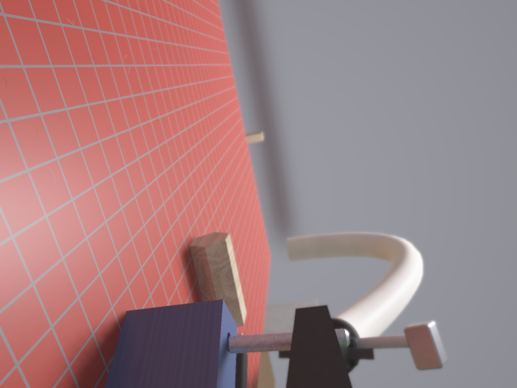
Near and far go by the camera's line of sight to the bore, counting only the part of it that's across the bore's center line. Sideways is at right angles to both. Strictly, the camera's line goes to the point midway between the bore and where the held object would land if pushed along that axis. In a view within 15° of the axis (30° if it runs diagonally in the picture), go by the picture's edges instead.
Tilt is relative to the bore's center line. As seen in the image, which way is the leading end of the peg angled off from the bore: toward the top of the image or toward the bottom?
top

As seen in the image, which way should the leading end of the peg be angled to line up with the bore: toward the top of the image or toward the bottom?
bottom

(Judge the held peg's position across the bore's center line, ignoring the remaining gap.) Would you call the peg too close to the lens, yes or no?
Yes

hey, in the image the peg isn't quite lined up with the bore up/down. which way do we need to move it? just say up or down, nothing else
up

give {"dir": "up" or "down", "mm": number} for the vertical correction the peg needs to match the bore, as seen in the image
{"dir": "up", "mm": 1.2}

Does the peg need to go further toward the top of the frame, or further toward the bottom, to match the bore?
Further toward the top
